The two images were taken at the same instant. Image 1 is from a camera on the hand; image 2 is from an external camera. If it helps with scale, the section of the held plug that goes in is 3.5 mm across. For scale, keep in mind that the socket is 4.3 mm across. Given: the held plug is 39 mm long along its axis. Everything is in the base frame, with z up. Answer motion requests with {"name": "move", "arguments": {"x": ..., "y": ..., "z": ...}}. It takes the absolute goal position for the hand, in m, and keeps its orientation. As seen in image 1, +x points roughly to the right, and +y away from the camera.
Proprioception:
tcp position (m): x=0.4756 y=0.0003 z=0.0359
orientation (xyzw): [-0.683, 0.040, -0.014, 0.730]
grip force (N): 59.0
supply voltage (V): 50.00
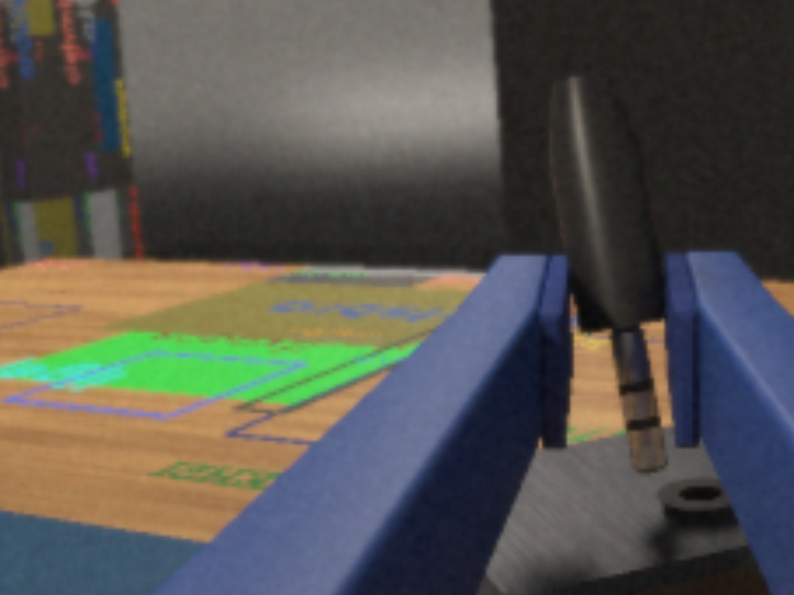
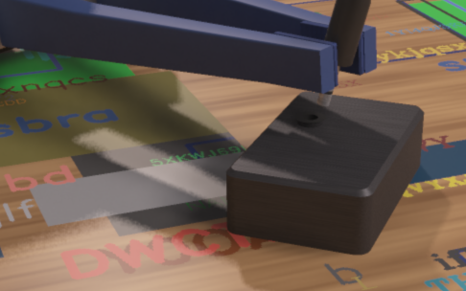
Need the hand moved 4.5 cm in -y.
{"name": "move", "arguments": {"x": 0.4756, "y": -0.0447, "z": 0.0359}}

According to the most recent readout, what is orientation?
[-0.683, 0.040, -0.014, 0.730]

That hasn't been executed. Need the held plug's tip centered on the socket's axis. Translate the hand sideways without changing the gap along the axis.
{"name": "move", "arguments": {"x": 0.4801, "y": -0.0004, "z": 0.0359}}
